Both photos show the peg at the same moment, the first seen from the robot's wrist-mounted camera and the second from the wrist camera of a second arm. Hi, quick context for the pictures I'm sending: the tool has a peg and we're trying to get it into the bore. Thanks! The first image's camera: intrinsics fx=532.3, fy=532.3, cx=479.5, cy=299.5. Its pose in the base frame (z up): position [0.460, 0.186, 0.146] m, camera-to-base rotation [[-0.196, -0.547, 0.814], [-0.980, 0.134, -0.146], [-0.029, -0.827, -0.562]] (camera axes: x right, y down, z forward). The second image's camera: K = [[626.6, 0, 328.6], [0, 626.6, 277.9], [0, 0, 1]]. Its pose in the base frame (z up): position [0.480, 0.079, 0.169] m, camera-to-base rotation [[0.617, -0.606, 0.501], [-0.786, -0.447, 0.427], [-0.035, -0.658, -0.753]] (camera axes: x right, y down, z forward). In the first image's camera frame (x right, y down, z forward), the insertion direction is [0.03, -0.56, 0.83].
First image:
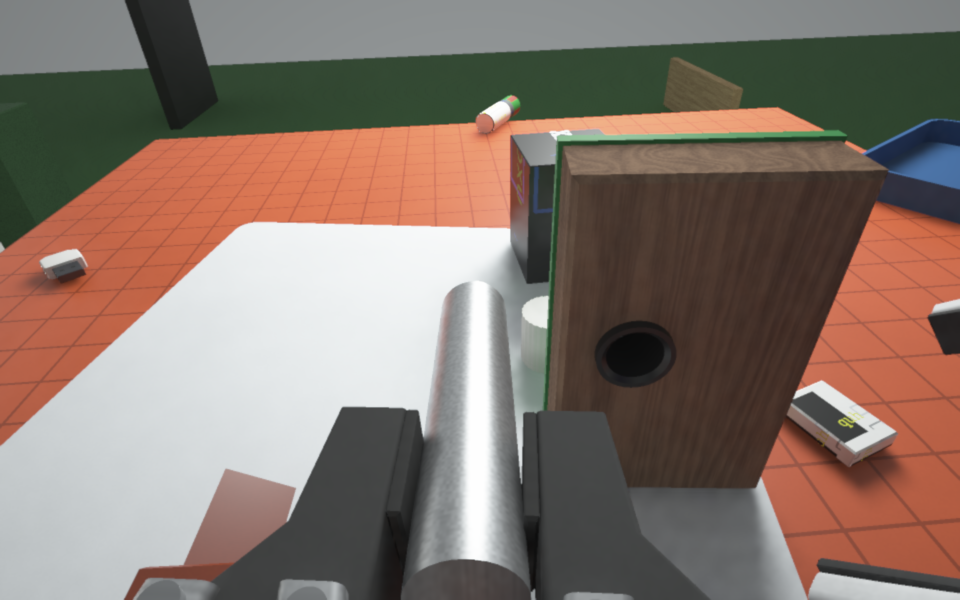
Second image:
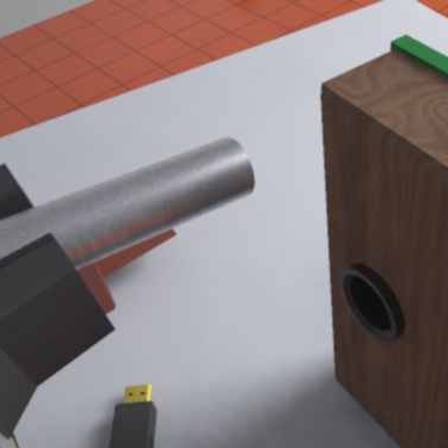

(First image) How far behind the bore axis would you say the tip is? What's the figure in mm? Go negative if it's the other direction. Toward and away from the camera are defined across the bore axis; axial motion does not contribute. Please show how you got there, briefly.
The first image: tip at (473, 310), bore at (636, 358)
The second image: tip at (236, 166), bore at (366, 306)
Let g be the gap along the axis, d the offset away from the first image's camera, and s the offset to the right in the first image
s ≈ -36.0 mm
In the first image it looks -19.6 mm out along the axis: 0.67 g + 0.72 d + 0.14 s = -19.6
In the second image it looks 7.0 mm out along the axis: 0.91 g + 0.31 d - 0.27 s = 7.0
Solving: g = 5.7 mm, d = -25.5 mm
Answer: -25.5
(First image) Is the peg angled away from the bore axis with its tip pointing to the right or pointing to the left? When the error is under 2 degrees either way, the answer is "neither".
Left
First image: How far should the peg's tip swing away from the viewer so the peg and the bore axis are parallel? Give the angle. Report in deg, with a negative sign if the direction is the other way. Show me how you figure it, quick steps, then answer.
Tip at (473, 310)
50 mm back along its center line: (469, 478)
If it were straight, that would be at (458, 508)
The difference has a component of 27.1 px toward the viewer
At about 4.55 px/mm, that's 27.1 / 4.55 = 6.0 mm
Its tail end leans asin(6.0 / 50) = 7° that way, so its tip points away from the viewer
Answer: -7
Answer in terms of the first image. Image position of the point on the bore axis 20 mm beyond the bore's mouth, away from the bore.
(655, 418)
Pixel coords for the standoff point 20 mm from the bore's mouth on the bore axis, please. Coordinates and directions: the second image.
(295, 353)
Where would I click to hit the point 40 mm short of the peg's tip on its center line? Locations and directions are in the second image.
(72, 232)
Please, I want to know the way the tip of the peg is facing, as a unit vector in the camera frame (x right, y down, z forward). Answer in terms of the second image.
[0.76, -0.42, 0.50]
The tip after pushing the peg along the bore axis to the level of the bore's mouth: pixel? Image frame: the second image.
(258, 156)
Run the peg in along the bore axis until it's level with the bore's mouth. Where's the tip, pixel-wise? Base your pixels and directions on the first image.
(474, 295)
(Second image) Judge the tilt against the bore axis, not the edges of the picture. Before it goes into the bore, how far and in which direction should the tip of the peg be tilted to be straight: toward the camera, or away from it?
7° toward the camera
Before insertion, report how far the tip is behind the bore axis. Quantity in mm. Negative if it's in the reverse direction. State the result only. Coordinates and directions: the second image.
10.9
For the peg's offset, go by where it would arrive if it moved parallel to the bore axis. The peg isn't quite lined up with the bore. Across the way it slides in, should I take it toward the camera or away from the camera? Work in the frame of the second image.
toward
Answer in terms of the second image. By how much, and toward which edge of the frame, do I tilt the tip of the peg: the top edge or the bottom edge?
3° toward the top edge
